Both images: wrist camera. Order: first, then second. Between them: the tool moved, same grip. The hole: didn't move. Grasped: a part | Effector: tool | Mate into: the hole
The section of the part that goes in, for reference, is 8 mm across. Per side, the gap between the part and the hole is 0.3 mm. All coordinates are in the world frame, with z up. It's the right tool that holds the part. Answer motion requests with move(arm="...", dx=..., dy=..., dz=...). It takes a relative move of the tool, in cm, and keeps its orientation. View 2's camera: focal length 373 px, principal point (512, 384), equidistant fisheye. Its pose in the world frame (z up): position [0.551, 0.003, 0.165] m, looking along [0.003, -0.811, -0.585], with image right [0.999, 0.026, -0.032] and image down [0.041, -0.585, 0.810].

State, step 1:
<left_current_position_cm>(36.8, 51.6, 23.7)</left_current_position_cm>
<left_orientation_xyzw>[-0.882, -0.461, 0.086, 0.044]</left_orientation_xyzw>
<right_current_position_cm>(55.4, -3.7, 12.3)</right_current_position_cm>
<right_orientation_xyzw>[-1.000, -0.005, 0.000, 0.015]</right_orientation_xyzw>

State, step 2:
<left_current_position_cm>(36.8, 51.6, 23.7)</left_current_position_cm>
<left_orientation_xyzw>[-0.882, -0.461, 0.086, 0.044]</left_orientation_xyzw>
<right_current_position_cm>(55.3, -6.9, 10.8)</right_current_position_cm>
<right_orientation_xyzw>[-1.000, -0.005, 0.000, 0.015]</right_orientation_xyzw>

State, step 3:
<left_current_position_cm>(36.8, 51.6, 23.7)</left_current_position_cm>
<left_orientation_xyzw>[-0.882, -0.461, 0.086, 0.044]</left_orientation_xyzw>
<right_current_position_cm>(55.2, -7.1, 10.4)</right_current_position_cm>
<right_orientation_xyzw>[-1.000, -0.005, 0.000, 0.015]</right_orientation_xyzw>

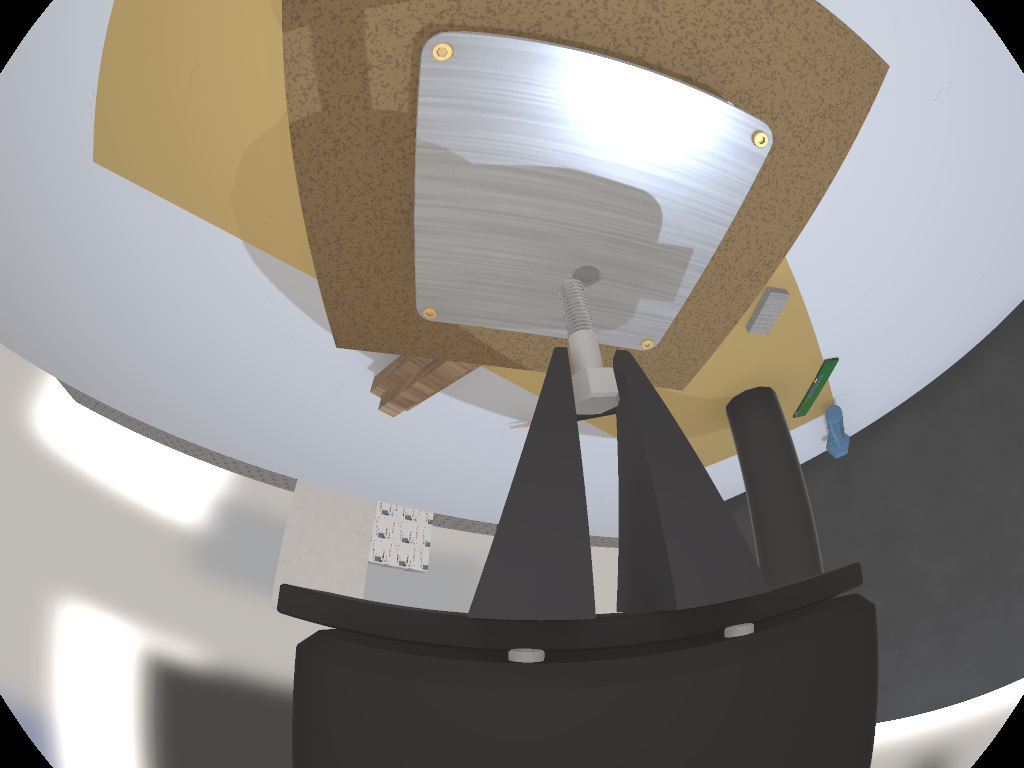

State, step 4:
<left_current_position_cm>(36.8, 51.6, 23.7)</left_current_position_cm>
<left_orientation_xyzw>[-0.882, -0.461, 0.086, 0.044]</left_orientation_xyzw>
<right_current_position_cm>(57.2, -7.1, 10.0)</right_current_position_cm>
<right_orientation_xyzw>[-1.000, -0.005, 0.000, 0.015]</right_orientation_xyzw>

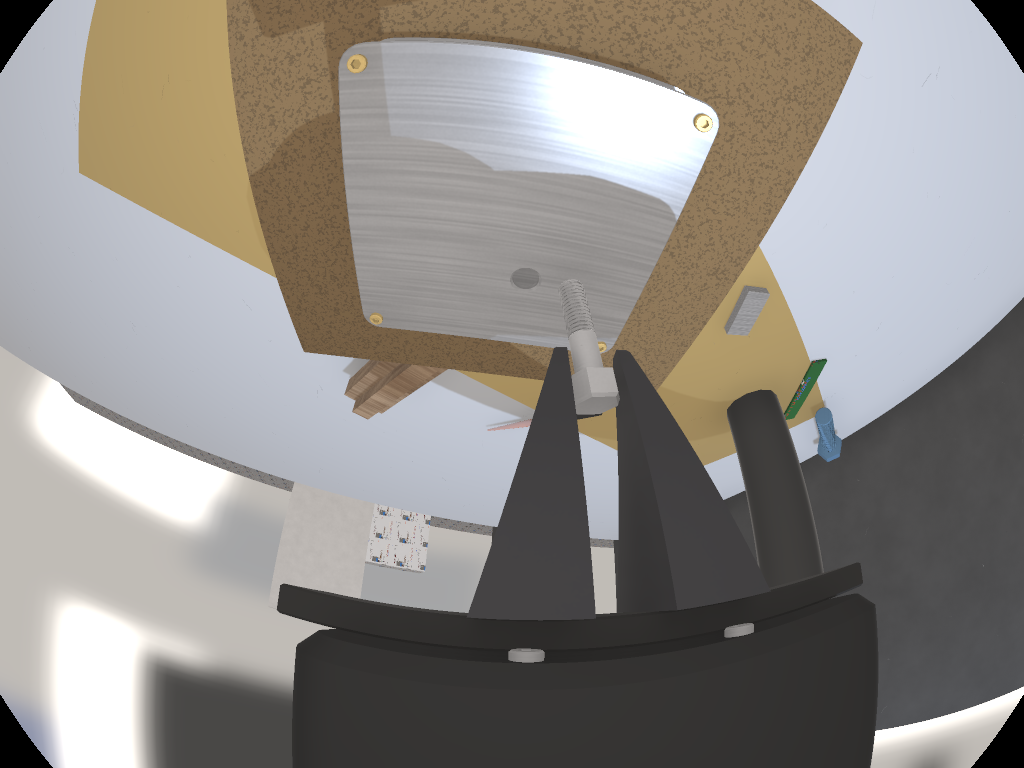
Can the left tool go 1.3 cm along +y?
move(arm="left", dx=0.0, dy=1.3, dz=0.0)
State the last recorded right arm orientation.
[-1.000, -0.005, 0.000, 0.015]
